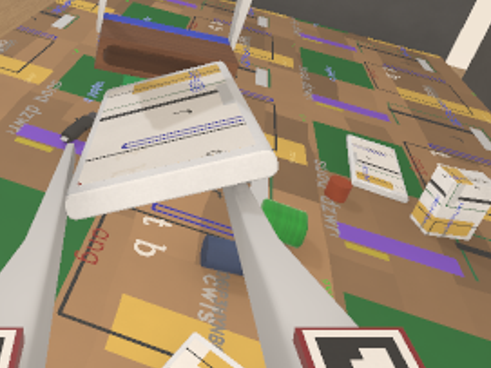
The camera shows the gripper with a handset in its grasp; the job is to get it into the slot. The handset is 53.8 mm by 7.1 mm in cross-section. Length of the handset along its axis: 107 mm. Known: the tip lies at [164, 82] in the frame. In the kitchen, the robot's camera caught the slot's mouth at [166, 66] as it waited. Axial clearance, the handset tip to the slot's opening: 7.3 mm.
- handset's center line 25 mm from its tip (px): [165, 98]
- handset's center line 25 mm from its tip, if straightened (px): [168, 110]
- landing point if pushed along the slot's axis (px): [164, 75]
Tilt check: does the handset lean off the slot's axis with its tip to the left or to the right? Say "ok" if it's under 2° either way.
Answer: ok
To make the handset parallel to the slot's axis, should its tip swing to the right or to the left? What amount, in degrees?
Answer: 1° left
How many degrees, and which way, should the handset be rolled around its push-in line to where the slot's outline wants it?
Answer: 28° clockwise.
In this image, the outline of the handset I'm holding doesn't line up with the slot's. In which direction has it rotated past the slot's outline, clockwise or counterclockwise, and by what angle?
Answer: Counterclockwise, 28°.
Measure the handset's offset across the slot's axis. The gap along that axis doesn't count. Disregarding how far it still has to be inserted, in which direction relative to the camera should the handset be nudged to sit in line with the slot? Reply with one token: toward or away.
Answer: toward
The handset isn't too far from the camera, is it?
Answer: Yes, it is.
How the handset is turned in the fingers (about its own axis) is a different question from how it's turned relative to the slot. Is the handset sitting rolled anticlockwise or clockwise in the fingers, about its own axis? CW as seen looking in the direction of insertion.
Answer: anticlockwise
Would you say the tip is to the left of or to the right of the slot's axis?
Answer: left
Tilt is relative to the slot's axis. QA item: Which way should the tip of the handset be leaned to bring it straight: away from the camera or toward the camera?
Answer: The tip should be leaned 12° toward the camera.
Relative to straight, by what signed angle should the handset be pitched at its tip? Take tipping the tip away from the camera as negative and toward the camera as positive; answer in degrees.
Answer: +12°
